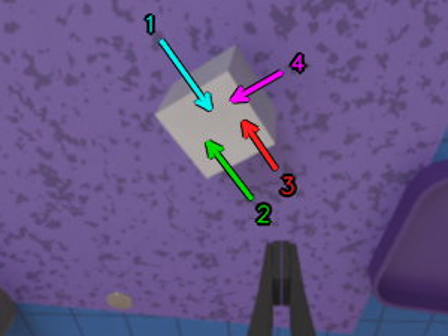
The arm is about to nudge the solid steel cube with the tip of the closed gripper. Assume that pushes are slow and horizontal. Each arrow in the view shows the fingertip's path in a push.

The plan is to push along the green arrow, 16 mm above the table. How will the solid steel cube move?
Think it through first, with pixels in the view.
The push goes from (250, 198) to (208, 143).
In the view, it goes mostly up.
The center of mass is at (221, 111). Projected to the push's height, it's at (223, 105).
The push's line passes left of the center of mass.
Pushing up, left of the center of mass, turns it clockwise.
Answer: It slides, and turns clockwise by about 15° (seen from above).
